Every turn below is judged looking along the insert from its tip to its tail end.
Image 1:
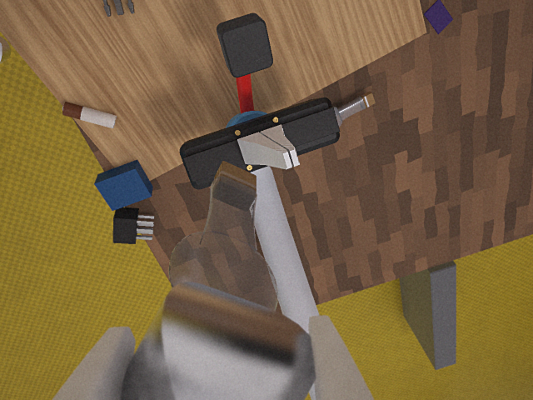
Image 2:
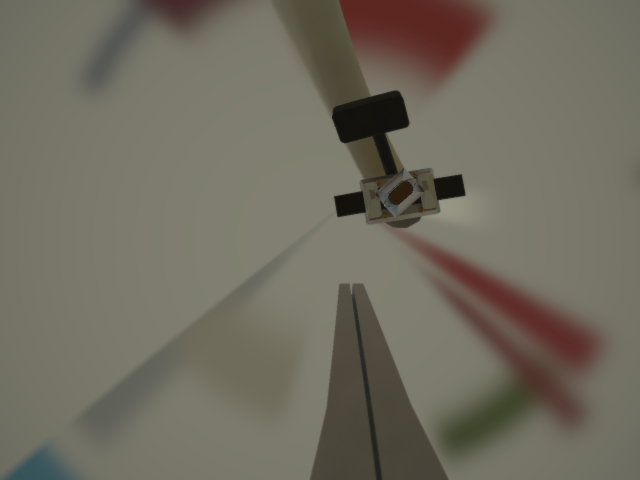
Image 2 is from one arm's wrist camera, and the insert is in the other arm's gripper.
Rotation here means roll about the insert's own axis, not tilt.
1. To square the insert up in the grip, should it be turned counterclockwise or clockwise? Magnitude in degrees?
clockwise, 31°

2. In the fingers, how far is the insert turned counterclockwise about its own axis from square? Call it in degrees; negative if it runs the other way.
31
